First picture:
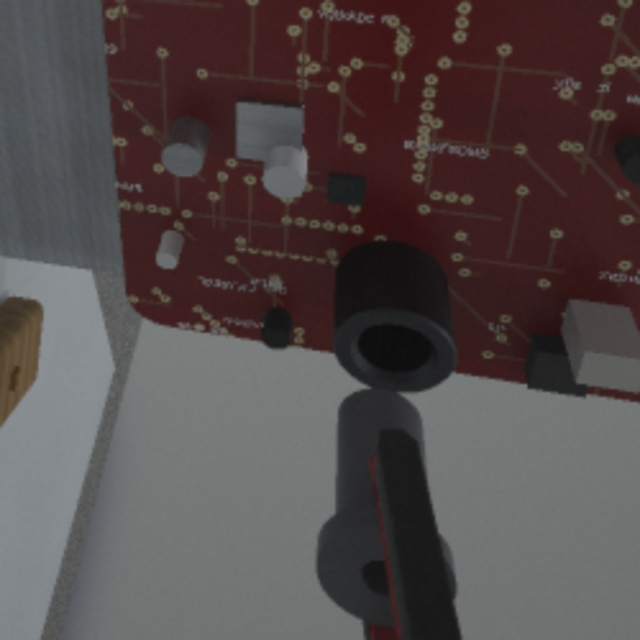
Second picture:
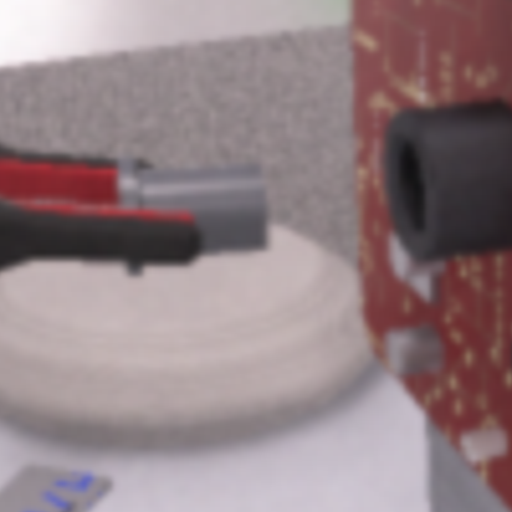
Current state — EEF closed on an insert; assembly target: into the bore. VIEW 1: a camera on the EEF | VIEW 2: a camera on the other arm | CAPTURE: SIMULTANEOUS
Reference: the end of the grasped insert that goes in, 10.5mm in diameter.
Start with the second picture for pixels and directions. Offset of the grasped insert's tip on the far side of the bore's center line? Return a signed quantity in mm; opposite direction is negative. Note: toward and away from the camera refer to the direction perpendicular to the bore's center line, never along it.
9.0
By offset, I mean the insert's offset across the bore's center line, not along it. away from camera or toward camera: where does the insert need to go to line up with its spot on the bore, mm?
toward camera, 9.0 mm
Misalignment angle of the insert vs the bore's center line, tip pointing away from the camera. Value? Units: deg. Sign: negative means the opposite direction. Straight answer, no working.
-7
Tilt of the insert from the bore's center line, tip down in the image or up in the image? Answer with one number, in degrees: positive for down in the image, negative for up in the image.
2
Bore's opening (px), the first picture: [394, 354]
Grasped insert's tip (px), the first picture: [379, 421]
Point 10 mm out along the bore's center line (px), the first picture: [397, 425]
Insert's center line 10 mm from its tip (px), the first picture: [382, 507]
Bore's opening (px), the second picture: [406, 187]
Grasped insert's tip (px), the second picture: [263, 206]
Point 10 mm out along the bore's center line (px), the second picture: [323, 197]
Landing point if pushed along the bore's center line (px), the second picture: [383, 192]
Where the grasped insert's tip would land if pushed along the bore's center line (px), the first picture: [376, 311]
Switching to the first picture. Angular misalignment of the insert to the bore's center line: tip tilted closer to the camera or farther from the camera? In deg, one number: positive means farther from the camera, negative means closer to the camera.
7
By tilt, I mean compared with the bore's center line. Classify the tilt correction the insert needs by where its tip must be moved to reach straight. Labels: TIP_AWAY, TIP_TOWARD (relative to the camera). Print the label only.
TIP_TOWARD
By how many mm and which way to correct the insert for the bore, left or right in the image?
2.3 mm right
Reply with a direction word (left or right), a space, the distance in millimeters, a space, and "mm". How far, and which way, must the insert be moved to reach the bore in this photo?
right 2.3 mm
